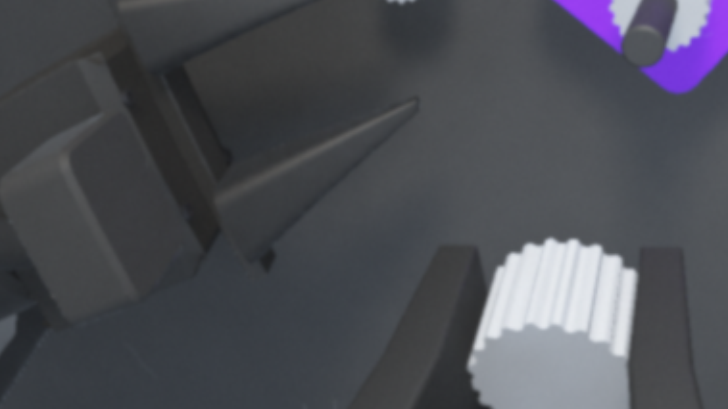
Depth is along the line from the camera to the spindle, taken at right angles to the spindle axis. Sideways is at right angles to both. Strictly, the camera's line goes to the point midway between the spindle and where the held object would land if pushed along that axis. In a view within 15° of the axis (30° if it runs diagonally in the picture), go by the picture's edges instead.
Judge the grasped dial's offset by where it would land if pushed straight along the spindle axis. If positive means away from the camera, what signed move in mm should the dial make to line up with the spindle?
-20.4 mm
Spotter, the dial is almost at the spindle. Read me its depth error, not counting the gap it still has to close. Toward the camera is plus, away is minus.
-20.4 mm
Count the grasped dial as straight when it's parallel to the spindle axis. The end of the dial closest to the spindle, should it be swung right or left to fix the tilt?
It should be swung right.
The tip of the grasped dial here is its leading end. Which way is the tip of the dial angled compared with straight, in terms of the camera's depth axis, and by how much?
Toward the camera, 6°
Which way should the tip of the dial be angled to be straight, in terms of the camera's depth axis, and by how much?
Away from the camera, 6°
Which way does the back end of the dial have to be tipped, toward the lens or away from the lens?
Toward the lens
